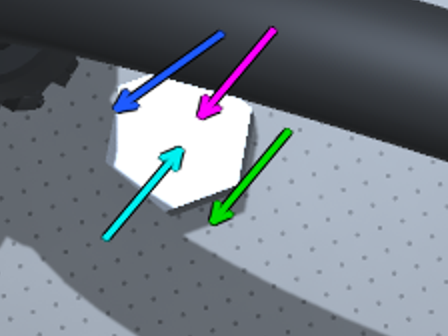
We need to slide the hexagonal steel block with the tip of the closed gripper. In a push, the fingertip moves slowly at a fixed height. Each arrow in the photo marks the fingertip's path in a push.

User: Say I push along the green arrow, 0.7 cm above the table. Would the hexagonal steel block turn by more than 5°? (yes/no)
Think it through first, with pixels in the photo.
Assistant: The push goes from [287, 131] to [213, 221].
In the photo, it goes mostly down.
The center of mass is at [181, 139].
The push's line passes right of the center of mass.
Pushing down, right of the center of mass, turns it clockwise.
Answer: yes
